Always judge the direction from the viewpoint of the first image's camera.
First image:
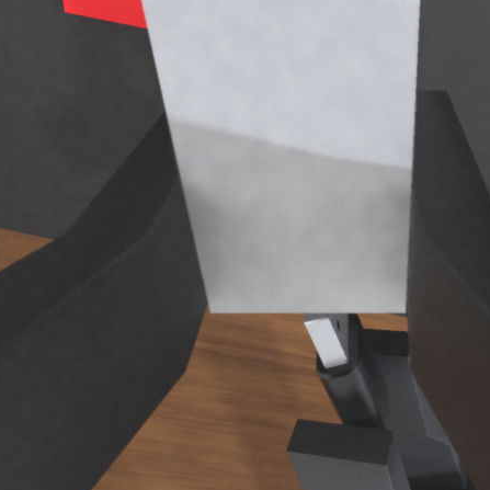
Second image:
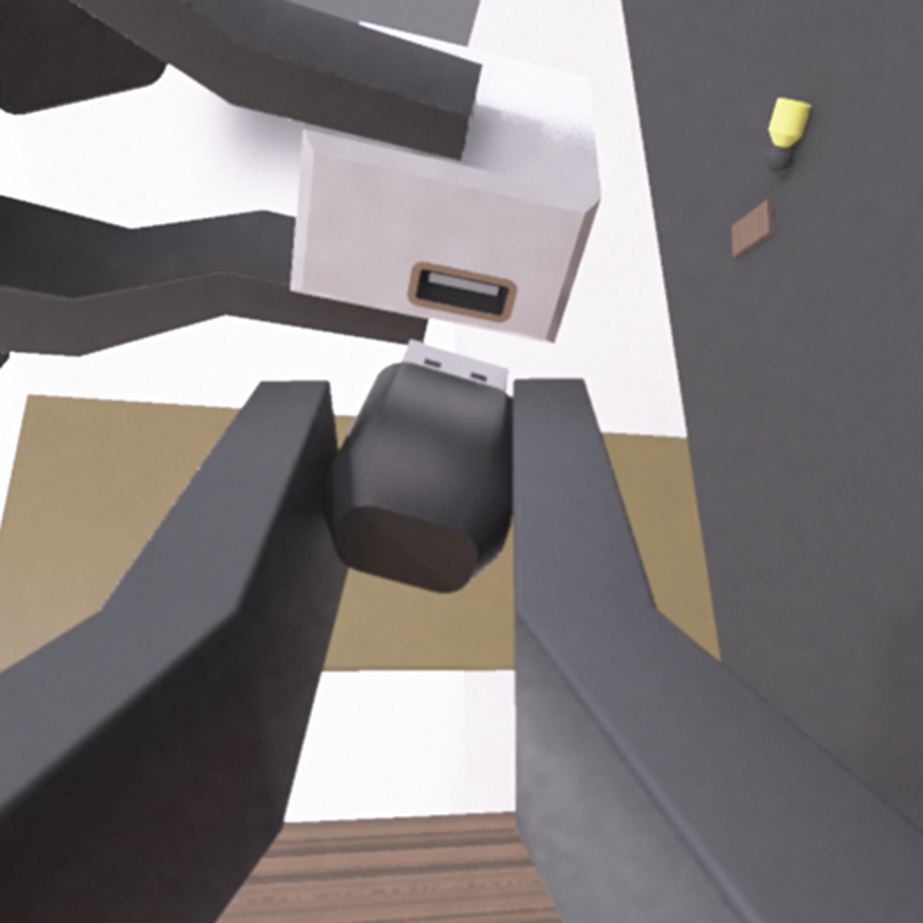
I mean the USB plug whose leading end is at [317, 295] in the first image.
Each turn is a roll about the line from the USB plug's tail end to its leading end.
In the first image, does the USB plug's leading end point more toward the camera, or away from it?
toward
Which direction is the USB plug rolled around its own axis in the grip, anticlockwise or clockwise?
anticlockwise
